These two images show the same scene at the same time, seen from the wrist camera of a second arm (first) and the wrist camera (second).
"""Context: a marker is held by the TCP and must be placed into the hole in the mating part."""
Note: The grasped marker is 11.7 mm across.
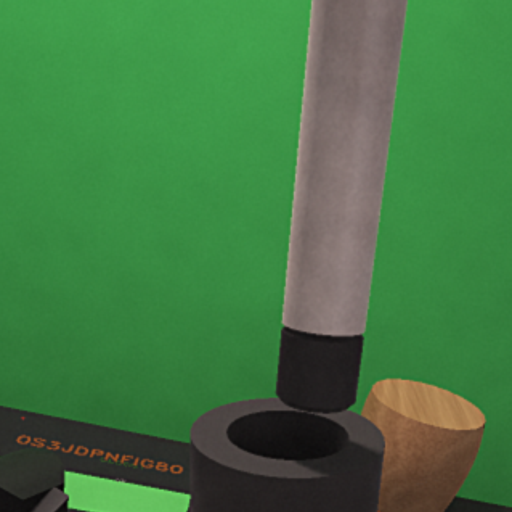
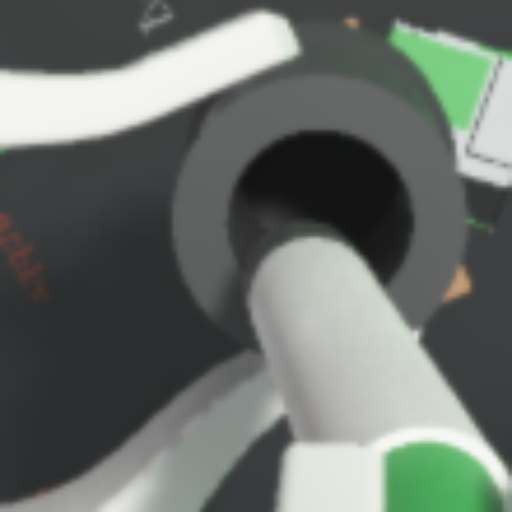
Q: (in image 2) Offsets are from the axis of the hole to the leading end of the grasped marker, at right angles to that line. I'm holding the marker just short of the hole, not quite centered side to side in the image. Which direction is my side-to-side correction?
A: Rightward.

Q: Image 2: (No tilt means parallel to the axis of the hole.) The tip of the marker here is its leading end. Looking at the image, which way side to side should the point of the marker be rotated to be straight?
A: Right

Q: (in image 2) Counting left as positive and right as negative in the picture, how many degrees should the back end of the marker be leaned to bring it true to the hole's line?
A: 5.7°

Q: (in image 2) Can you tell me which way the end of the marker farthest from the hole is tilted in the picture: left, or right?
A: Right

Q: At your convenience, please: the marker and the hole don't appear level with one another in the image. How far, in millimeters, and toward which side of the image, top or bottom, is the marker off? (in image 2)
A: Toward the bottom, 4.6 mm

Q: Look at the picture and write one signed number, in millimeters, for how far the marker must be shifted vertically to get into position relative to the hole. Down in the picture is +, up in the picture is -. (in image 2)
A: -4.6 mm
